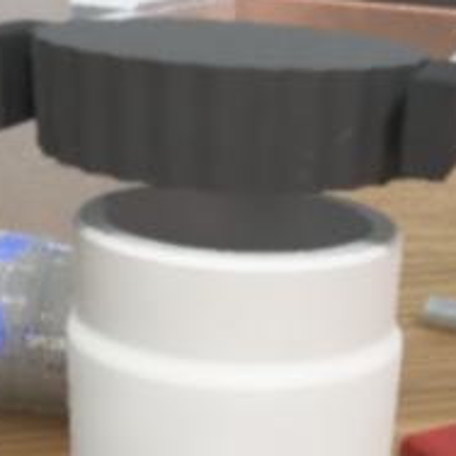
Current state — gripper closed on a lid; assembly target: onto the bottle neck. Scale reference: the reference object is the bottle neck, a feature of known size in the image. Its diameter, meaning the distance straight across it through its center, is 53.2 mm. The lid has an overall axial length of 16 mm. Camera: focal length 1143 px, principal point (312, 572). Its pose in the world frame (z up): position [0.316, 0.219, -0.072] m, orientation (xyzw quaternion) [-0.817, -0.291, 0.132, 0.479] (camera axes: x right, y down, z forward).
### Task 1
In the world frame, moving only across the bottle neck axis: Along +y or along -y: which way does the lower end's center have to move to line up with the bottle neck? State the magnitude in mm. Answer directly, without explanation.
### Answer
1.0 mm -y
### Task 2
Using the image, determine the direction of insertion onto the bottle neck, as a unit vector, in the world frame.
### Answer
[0.00, 0.00, -1.00]
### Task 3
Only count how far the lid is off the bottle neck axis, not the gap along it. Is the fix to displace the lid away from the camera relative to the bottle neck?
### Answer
No
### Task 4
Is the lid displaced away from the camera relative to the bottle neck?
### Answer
Yes
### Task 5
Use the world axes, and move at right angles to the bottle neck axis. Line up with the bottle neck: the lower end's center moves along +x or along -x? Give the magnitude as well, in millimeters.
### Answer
2.9 mm +x
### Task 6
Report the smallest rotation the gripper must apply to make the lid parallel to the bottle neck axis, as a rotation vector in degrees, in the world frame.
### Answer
[0, 0, 0]
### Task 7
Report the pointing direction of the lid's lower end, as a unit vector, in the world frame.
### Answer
[0.00, 0.01, -1.00]
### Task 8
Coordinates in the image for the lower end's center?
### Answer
(231, 150)
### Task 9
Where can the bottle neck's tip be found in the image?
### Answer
(239, 217)
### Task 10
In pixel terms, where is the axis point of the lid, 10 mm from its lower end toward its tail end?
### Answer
(233, 82)
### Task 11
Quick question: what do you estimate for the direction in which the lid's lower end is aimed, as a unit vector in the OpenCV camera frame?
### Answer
[-0.06, 0.86, 0.51]
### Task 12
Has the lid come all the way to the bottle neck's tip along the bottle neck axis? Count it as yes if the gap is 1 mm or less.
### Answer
no
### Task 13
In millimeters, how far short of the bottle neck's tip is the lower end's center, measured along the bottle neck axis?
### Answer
9.7 mm
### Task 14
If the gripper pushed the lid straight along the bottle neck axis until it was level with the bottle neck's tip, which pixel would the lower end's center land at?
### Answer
(229, 212)
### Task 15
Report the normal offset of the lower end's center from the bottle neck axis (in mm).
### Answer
3.0
